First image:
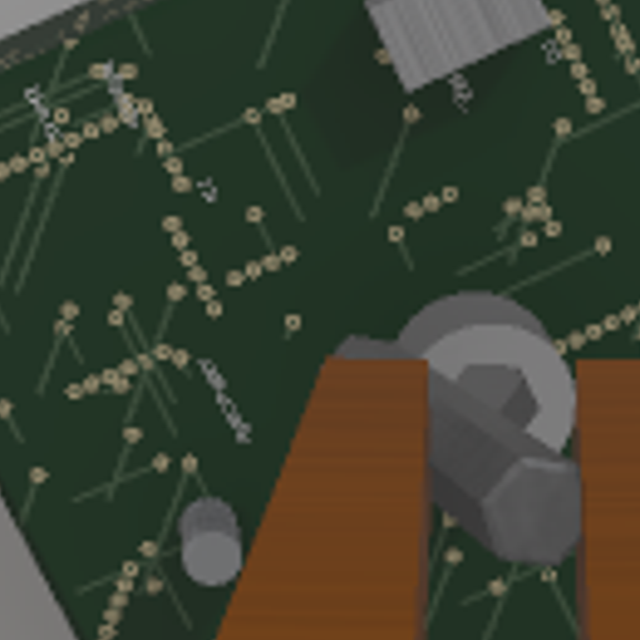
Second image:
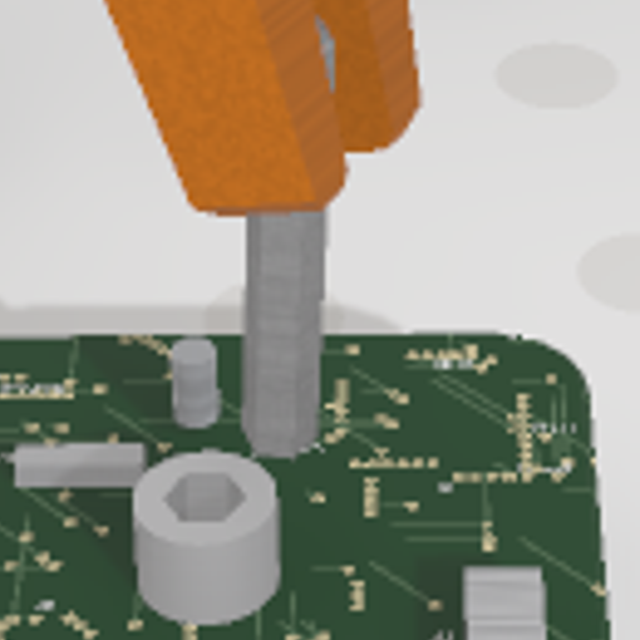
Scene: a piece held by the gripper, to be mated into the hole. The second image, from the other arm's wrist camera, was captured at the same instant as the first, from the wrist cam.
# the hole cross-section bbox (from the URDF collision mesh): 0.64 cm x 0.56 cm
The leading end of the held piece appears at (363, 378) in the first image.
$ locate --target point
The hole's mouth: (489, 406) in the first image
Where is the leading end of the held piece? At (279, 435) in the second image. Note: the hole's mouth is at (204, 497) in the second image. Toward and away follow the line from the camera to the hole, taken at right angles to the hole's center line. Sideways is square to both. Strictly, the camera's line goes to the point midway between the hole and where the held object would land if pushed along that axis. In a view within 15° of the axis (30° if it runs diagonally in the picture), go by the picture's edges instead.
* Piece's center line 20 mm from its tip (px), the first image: (438, 435)
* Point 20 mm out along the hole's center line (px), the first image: (538, 507)
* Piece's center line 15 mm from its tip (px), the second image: (284, 300)
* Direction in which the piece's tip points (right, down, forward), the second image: [-0.10, 0.72, 0.68]
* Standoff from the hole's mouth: 0.9 mm
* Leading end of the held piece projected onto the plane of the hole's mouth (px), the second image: (279, 444)
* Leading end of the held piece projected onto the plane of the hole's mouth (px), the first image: (362, 373)
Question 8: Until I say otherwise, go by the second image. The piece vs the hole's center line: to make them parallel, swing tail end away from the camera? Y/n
Yes
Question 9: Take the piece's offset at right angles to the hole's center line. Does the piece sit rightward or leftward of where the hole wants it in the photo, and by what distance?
Rightward, 5.9 mm
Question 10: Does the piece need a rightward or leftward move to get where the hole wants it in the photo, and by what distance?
Leftward, 5.9 mm
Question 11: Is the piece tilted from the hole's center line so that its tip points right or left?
Left
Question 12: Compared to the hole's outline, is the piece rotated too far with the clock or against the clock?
with
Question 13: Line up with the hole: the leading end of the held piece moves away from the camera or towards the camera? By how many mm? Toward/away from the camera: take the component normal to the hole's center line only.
5.8 mm towards
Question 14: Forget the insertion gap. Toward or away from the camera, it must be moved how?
Toward the camera
